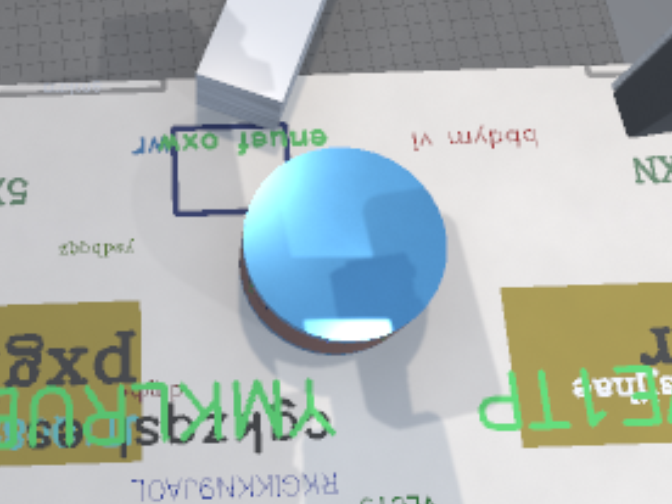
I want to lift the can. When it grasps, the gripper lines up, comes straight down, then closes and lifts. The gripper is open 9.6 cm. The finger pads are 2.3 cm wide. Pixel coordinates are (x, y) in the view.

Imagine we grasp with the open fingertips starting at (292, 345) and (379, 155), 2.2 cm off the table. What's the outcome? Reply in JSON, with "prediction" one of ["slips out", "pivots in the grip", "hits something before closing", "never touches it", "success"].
{"prediction": "success"}
